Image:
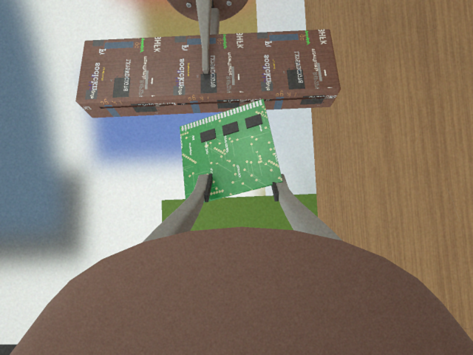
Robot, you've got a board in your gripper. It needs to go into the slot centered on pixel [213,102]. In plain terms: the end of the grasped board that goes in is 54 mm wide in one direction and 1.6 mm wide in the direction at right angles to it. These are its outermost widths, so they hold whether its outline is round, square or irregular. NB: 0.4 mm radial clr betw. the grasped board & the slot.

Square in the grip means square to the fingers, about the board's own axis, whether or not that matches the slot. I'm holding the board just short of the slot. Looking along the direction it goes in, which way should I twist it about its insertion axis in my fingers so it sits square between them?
Clockwise
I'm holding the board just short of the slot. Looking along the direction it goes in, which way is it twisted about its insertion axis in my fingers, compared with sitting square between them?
Counterclockwise
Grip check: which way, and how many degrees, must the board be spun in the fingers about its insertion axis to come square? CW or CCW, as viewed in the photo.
CW 17°
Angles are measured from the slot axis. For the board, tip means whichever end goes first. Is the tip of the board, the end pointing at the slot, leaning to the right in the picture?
No
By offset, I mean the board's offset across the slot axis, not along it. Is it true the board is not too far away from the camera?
Yes
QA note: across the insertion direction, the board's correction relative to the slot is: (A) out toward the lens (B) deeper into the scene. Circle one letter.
B
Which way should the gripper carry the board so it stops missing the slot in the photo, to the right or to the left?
It should carry it to the left.
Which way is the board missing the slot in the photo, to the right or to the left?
It's missing it to the right.
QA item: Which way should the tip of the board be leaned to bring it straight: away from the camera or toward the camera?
The tip should be leaned 7° toward the camera.
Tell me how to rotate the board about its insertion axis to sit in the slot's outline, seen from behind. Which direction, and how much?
Clockwise, 17 degrees
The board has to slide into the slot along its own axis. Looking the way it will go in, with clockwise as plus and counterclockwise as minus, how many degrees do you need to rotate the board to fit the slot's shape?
+17°
